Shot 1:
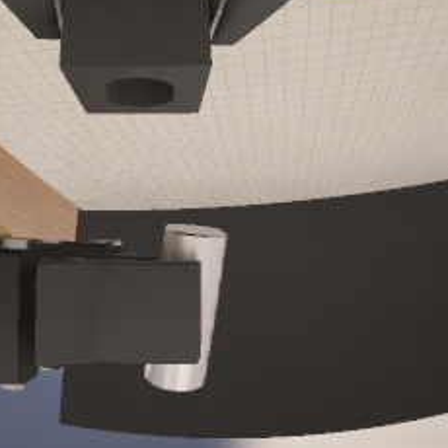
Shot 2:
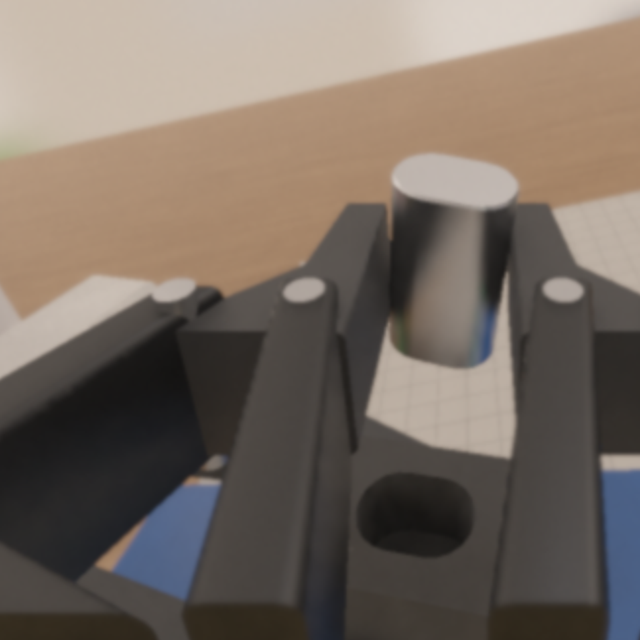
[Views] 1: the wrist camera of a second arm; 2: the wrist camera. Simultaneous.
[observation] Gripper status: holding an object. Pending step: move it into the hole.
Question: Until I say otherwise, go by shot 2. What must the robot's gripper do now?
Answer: Tilt the object's tail end 5° left and 9° away from the camera, pivoting on its tip. Move the object 6.1 mm left and 10.7 mm towards the camera. Then push it straight in.

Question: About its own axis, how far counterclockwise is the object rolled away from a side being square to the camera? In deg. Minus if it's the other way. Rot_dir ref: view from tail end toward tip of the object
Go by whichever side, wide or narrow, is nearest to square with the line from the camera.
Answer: -11

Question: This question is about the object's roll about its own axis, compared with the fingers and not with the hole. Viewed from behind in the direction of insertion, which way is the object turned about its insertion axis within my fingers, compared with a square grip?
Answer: Clockwise

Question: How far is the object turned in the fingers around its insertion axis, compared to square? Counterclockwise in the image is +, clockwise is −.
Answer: -11°
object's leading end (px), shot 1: [195, 229]
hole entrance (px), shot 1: [139, 93]
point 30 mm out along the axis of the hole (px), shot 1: [137, 232]
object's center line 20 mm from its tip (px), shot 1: [183, 318]
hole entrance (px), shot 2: [415, 512]
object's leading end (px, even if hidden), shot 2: [441, 337]
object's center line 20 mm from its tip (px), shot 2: [449, 250]
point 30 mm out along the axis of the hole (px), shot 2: [407, 382]
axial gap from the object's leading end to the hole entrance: 29.4 mm
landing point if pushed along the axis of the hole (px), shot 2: [445, 458]
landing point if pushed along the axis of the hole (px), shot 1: [193, 96]

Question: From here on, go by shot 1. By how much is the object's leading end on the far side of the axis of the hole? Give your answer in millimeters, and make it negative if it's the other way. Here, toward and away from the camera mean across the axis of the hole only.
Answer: +2.7

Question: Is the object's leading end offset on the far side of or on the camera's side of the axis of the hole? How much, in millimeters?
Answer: 2.7 mm to the far side

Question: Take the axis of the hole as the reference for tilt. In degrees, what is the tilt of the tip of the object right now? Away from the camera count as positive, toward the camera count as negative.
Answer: -7°

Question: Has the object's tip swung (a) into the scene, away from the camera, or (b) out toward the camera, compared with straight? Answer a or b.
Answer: b
